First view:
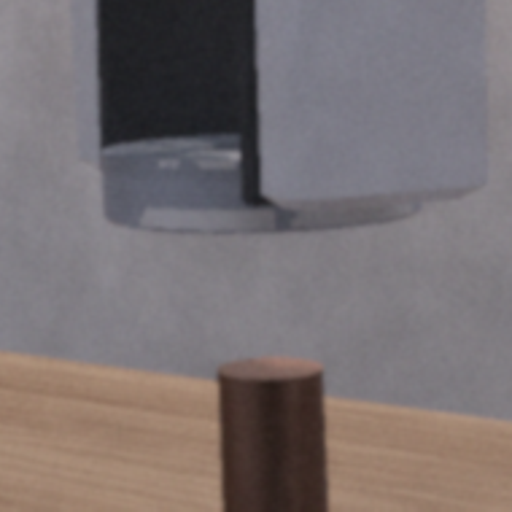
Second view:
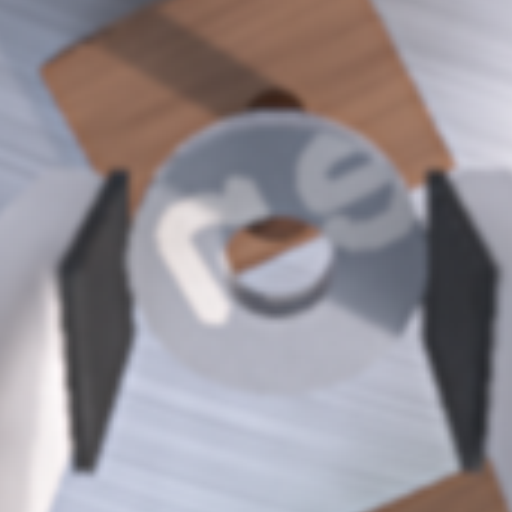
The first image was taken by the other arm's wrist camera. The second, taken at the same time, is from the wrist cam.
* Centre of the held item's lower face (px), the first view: [262, 213]
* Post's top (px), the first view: [270, 368]
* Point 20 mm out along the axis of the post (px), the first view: [259, 97]
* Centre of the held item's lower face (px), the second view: [277, 245]
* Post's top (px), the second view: [276, 204]
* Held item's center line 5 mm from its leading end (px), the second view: [277, 267]
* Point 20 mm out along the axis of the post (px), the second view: [276, 286]
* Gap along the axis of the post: 11.4 mm
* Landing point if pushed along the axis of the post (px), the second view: [277, 203]
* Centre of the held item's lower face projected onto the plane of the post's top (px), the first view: [268, 367]
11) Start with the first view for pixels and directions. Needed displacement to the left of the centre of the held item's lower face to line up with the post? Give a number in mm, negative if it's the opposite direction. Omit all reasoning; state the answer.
-0.1
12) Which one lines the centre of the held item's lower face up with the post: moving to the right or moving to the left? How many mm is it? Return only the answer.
0.1 mm right
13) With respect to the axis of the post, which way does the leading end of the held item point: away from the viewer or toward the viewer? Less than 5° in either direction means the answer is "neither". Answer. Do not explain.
neither
